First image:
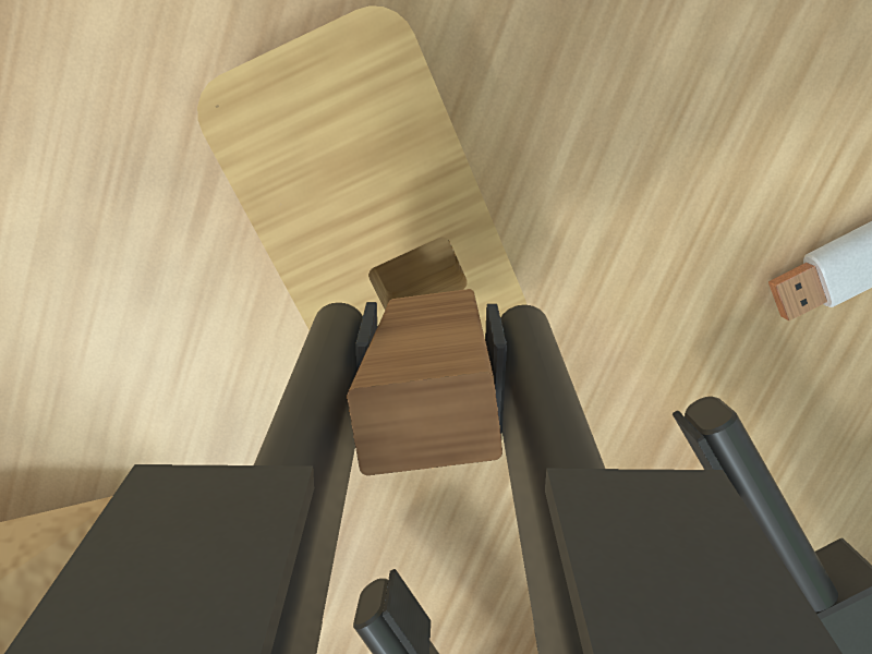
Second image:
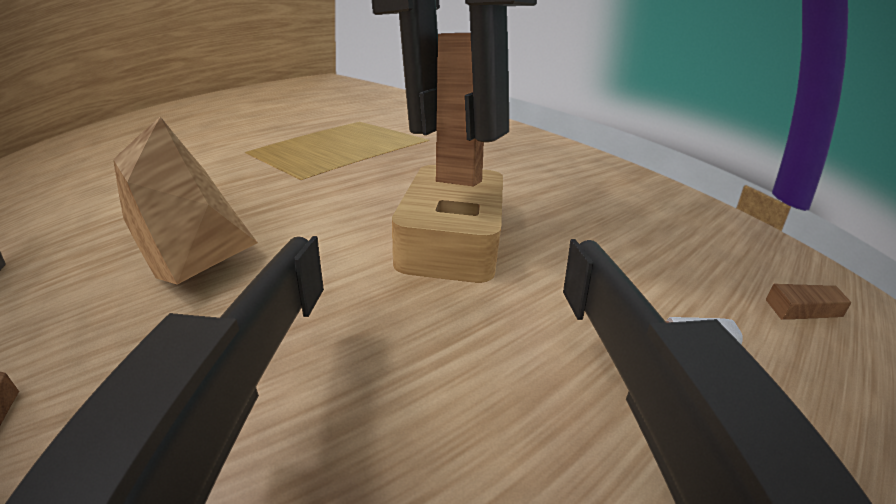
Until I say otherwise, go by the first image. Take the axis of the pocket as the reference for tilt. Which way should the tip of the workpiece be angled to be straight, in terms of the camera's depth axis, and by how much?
Toward the camera, 8°

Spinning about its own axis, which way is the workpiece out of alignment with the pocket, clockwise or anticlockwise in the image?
It's out clockwise.

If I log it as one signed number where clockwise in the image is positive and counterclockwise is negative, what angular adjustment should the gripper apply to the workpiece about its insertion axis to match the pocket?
-16°

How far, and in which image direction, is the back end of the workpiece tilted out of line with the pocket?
4° to the left

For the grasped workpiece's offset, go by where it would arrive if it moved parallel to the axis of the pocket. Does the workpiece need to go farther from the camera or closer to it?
Closer to the camera, by 5.6 mm.

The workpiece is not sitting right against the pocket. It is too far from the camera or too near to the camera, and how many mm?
Too far from the camera, by 5.6 mm.

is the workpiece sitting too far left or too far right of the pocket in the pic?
too far right

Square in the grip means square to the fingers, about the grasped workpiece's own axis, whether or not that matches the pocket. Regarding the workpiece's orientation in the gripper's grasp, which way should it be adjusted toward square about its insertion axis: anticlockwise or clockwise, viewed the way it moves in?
Clockwise
